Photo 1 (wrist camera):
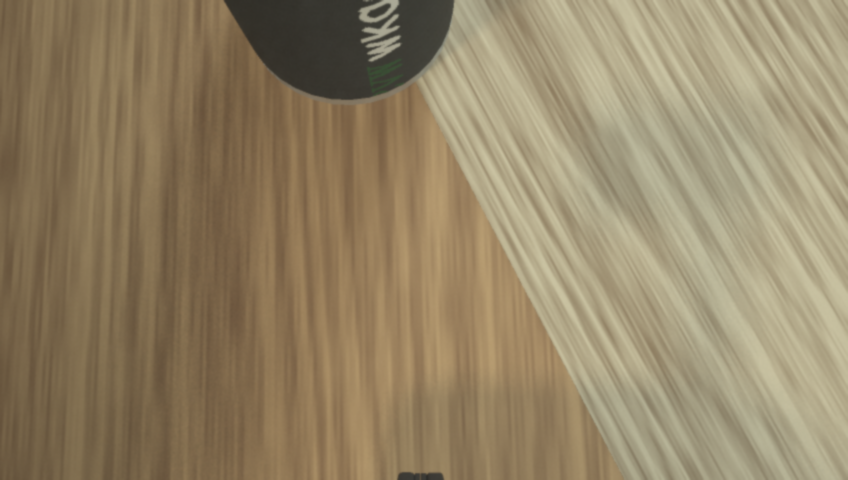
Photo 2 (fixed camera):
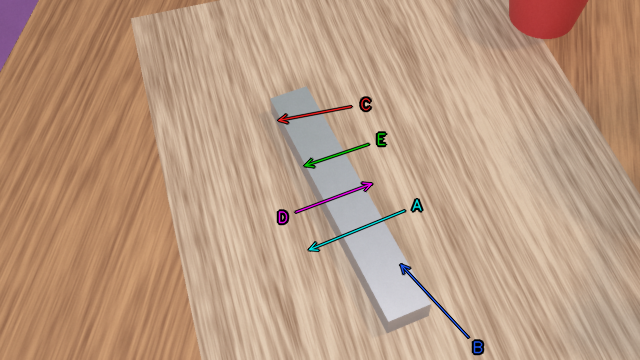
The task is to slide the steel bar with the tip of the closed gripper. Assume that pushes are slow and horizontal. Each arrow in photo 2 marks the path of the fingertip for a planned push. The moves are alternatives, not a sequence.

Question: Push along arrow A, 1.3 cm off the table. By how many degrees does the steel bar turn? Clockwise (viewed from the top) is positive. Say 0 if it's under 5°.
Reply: 33

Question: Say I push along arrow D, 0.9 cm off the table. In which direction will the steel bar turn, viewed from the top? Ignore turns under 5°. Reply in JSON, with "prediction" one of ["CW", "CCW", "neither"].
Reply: {"prediction": "CW"}
